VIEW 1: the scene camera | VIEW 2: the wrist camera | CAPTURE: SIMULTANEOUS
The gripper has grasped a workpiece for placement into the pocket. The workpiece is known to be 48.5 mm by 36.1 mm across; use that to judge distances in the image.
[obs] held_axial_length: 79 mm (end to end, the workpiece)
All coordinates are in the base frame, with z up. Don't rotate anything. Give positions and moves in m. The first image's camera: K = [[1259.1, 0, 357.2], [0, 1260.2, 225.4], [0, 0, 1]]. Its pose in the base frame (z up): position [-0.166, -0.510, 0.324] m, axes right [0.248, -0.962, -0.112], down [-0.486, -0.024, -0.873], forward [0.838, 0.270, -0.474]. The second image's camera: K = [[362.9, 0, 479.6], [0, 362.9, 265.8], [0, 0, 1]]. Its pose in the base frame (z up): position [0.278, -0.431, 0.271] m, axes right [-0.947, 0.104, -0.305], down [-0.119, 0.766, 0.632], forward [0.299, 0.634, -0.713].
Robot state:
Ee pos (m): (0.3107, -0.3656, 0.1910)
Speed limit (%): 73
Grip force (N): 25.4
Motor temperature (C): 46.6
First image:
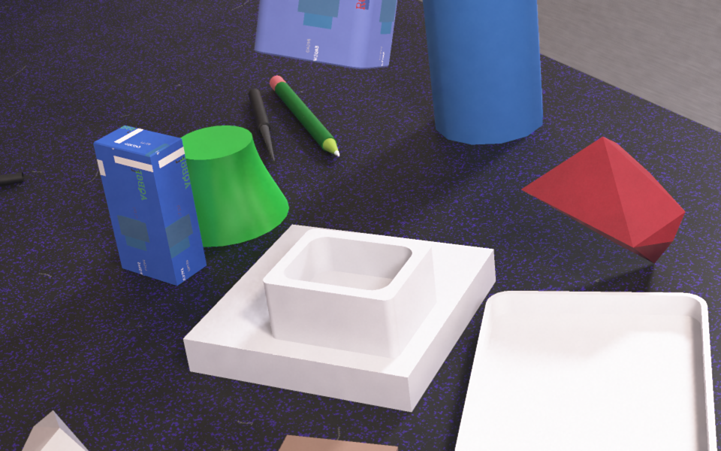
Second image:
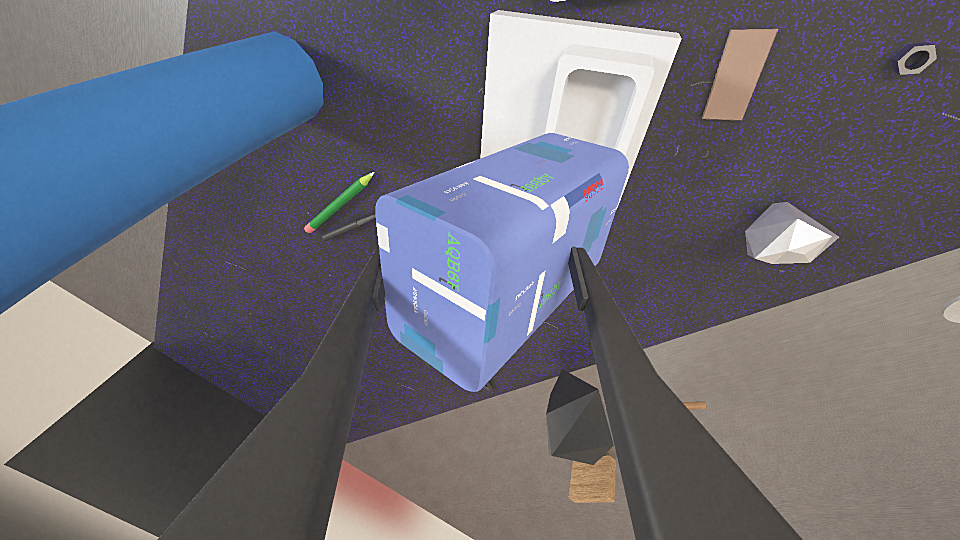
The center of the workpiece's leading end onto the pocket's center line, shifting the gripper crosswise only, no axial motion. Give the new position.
(0.3106, -0.3652, 0.1910)
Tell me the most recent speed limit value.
73%
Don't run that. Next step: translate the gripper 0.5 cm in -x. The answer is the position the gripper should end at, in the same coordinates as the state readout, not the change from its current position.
(0.3057, -0.3656, 0.1910)
